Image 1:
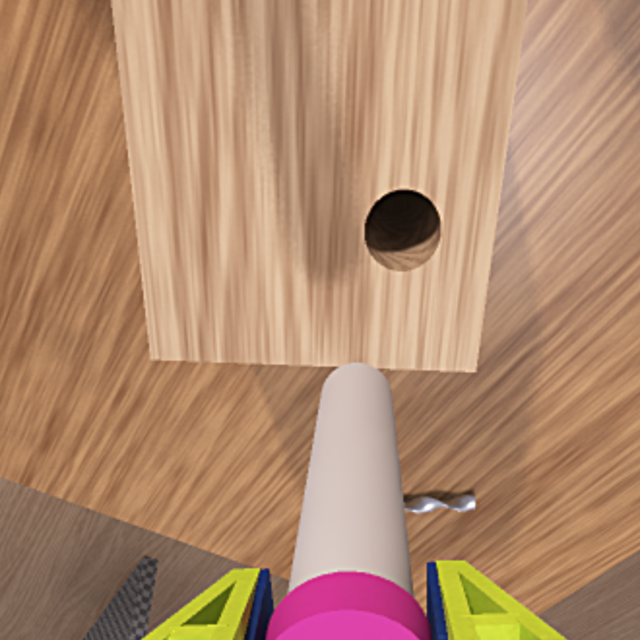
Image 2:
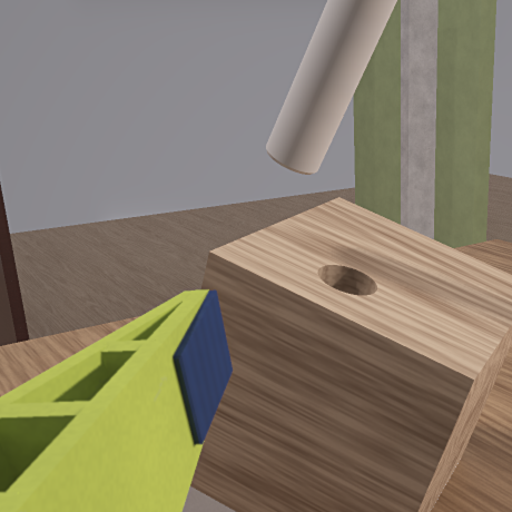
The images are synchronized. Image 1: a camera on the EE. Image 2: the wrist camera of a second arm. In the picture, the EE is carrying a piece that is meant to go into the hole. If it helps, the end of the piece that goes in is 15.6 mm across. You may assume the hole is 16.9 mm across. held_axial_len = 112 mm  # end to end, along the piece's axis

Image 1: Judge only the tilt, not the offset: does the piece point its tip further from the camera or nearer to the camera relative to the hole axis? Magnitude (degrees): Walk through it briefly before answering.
If it were straight, the piece would be seen about 24° from end-on
It's seen about 15° from end-on
Its rear end leans 24 - 15 = 9° nearer to the camera, so its tip points further from the camera
Answer: further, 9 degrees
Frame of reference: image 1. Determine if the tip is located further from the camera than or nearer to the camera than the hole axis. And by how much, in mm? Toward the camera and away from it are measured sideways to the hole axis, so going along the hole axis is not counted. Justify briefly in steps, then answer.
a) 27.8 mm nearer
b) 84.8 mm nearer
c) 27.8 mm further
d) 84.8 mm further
Image 1: tip at (356, 397), hole at (402, 231)
Image 2: tip at (290, 161), hole at (347, 279)
Let g be the gap along the axis, d the offset away from image 1's camera, and s the offset to the right in image 1
s ≈ -13.5 mm
In image 1 it looks 30.2 mm out along the axis: 0.25 g + 0.96 d + 0.13 s = 30.2
In image 2 it looks 26.8 mm out along the axis: 0.91 g + 0.07 d - 0.41 s = 26.8
Solving: g = 21.2 mm, d = 27.8 mm
Answer: c
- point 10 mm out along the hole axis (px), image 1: (405, 244)
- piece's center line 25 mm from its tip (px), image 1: (355, 432)
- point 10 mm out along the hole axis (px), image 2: (358, 247)
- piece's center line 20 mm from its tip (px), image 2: (319, 96)
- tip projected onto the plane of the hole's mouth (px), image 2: (273, 229)
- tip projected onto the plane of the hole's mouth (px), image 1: (355, 359)
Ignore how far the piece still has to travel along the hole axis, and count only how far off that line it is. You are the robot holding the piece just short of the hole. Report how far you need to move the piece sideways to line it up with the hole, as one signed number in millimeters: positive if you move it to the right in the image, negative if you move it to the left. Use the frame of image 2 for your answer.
+23.9 mm
